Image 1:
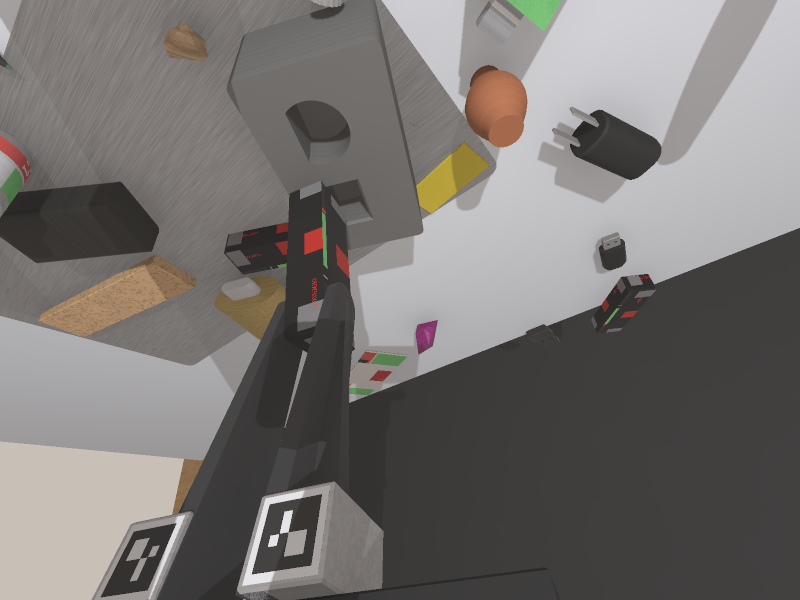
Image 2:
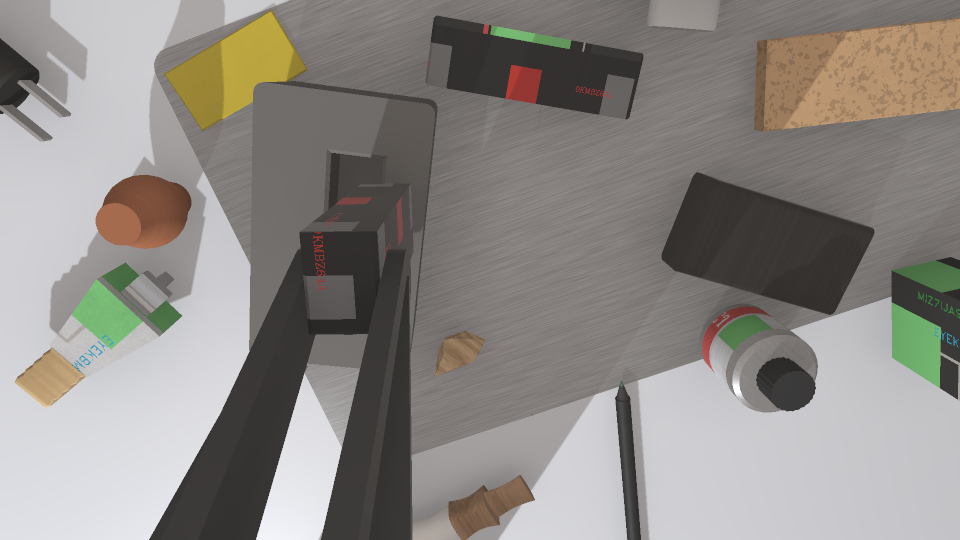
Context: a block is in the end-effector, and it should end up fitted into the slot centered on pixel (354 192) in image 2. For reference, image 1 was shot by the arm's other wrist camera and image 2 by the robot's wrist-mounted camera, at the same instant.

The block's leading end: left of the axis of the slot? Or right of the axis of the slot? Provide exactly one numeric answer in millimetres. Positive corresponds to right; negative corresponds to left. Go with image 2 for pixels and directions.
11.8
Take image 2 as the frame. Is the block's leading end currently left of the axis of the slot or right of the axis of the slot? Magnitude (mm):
11.8 mm right
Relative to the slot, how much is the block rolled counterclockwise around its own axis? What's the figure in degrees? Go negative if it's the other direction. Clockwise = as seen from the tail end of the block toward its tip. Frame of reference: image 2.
8
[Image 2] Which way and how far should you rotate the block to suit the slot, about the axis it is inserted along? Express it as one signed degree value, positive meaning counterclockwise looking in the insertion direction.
-8°
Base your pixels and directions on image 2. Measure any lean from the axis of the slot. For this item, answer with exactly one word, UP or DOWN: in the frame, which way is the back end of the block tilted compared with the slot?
UP
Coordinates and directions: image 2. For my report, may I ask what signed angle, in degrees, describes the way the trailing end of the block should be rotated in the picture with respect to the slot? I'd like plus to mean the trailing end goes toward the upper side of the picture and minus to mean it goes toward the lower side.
-2°
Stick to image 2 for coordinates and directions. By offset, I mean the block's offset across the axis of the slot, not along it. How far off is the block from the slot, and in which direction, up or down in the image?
9.0 mm down
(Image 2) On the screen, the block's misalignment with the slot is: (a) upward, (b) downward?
(b) downward
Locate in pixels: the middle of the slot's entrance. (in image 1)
(347, 204)
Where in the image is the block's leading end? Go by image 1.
(318, 203)
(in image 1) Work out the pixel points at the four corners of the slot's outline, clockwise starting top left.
(321, 190), (356, 181), (370, 218), (339, 225)
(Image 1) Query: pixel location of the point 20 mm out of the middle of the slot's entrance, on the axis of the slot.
(347, 232)
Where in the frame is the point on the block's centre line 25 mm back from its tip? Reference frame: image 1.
(319, 240)
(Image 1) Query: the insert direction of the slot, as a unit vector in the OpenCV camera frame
[-0.08, -0.84, 0.54]
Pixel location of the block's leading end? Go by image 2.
(388, 217)
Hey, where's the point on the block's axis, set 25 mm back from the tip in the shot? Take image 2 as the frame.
(377, 233)
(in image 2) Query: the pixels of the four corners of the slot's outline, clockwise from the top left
(330, 153), (382, 159), (377, 229), (326, 223)
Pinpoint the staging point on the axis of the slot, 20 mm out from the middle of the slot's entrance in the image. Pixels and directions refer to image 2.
(344, 203)
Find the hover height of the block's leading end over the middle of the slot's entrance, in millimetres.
2.4
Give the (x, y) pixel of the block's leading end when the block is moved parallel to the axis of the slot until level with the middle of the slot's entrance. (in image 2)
(388, 216)
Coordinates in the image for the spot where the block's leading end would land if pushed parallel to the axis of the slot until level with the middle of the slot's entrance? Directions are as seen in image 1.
(318, 199)
